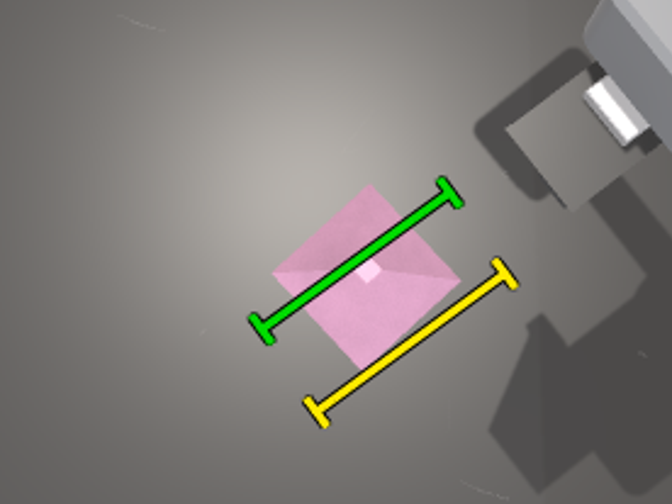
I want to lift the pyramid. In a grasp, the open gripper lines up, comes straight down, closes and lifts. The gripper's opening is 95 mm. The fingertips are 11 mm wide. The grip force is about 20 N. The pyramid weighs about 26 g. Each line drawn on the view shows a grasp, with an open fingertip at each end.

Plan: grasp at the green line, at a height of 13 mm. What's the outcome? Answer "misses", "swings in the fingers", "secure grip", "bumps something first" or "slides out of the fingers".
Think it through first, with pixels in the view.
Open fingertips: (261, 329) and (449, 192)
Way in: clear.
The fingers overlap it by 10 mm from their tips.
They meet a corner or a slope.
That's too steep for friction to hold.
Answer: slides out of the fingers
